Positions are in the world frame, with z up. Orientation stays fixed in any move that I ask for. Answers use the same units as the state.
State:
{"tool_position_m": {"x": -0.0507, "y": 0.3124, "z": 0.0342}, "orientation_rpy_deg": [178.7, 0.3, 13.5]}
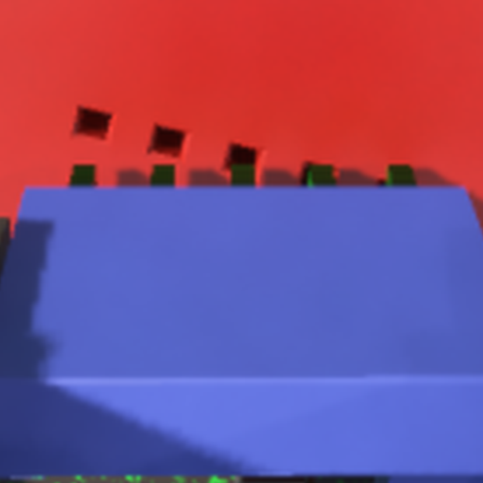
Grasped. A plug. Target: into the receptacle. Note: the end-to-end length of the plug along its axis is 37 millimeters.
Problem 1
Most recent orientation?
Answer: [178.7, 0.3, 13.5]

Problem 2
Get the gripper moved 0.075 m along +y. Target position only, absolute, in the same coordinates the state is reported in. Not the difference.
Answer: {"x": -0.0507, "y": 0.3874, "z": 0.0342}
